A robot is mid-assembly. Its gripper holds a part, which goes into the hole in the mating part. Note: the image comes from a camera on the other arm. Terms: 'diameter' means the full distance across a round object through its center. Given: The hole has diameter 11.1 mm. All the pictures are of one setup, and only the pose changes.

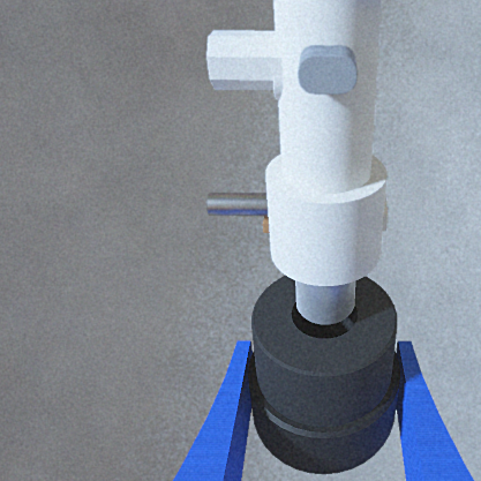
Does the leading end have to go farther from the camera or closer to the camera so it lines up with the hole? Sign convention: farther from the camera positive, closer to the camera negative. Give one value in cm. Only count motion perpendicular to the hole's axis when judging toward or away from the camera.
0.0
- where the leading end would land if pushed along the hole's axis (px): (325, 311)
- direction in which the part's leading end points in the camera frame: [-0.01, 0.86, 0.51]

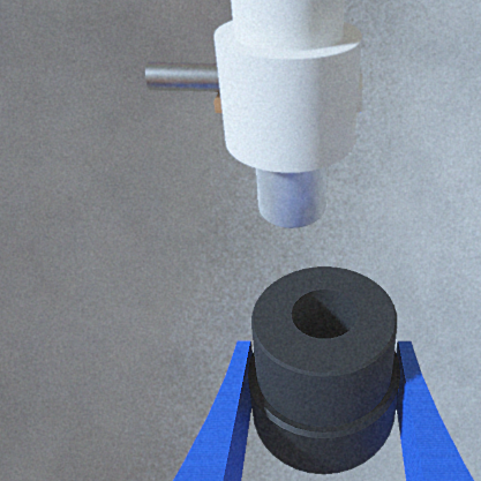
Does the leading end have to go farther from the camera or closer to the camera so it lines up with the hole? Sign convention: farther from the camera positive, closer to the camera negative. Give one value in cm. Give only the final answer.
0.0
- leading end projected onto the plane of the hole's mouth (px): (296, 312)
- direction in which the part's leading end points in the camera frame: [-0.03, 0.82, 0.57]

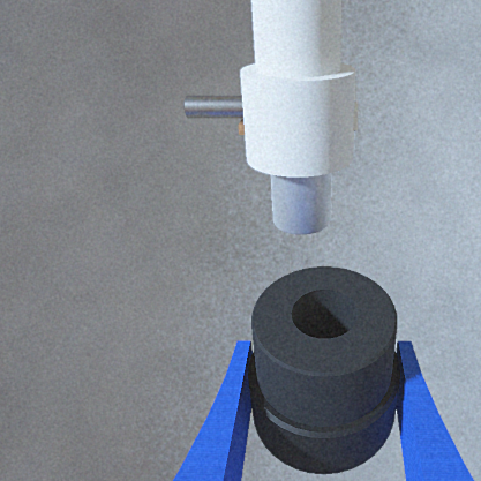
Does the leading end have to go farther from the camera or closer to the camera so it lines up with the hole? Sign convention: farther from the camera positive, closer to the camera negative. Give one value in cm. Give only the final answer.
-0.8
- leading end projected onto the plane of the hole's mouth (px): (303, 279)
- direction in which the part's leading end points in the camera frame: [0.00, 0.91, 0.40]

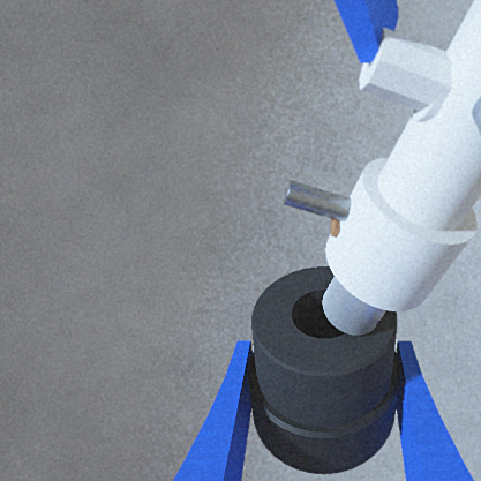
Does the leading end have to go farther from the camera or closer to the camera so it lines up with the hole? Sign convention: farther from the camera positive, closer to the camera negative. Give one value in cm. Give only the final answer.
0.1
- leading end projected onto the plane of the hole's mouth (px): (349, 318)
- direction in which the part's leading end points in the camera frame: [-0.36, 0.75, 0.56]

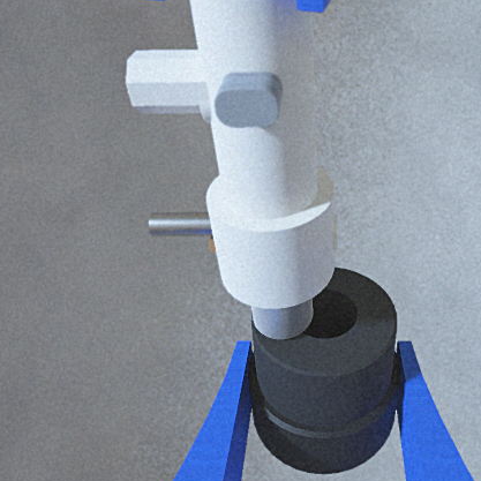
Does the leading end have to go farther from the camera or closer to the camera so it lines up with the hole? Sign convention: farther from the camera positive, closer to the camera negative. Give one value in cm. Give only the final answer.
0.1
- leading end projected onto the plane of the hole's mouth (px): (283, 320)
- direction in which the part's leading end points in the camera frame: [0.01, 0.82, 0.57]

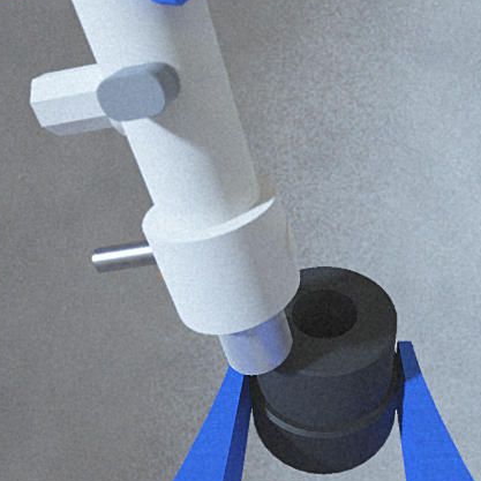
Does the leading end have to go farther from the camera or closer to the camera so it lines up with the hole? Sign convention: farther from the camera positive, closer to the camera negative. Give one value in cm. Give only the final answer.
0.8
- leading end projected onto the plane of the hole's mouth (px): (261, 358)
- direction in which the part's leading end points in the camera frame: [0.18, 0.88, 0.45]

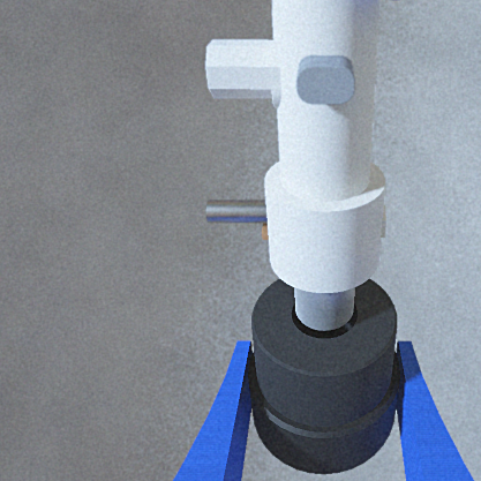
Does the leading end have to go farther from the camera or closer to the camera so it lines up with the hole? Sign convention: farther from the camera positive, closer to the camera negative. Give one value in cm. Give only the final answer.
0.0
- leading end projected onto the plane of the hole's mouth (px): (324, 312)
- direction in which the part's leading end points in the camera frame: [-0.01, 0.86, 0.51]

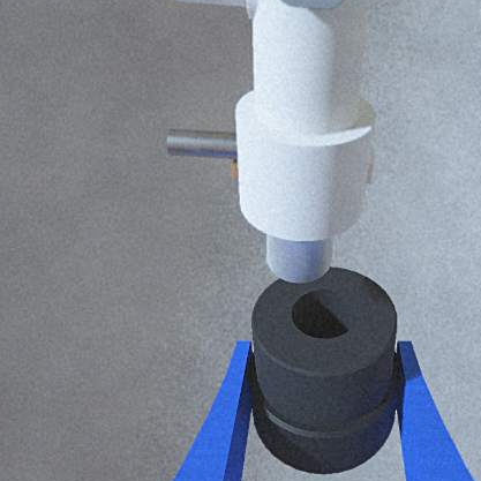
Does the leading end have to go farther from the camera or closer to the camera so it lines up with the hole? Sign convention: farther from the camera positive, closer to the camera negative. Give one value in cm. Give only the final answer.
0.1
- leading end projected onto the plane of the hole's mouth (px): (301, 318)
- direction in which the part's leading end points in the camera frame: [-0.07, 0.81, 0.58]
